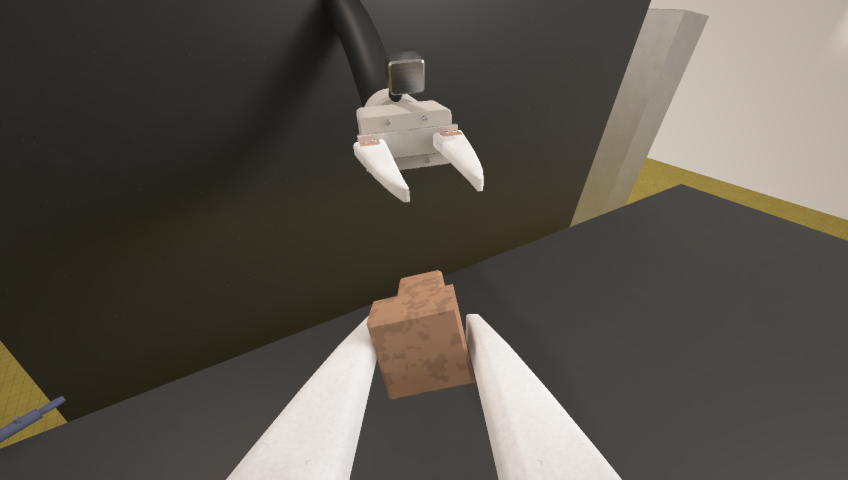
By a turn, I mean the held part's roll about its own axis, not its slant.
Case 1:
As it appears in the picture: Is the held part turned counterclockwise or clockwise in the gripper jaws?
counterclockwise
